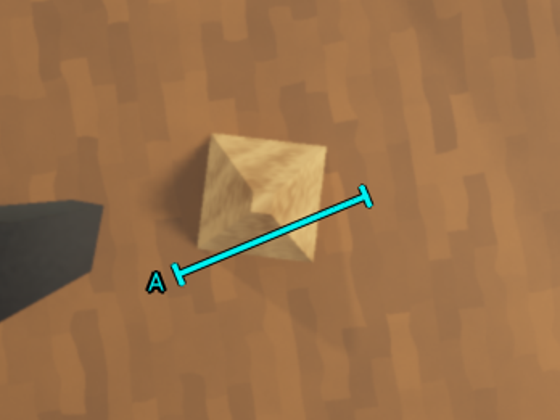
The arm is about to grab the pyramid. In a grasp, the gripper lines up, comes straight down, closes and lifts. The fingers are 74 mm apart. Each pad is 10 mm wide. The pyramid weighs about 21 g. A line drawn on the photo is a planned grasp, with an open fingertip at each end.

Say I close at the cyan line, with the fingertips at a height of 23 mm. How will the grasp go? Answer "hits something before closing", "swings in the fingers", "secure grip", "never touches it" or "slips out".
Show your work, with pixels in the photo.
Open fingertips: (178, 274) and (365, 196)
Way in: clear.
The fingers overlap it by 11 mm from their tips.
They meet a corner or a slope.
That's too steep for friction to hold.
Answer: slips out
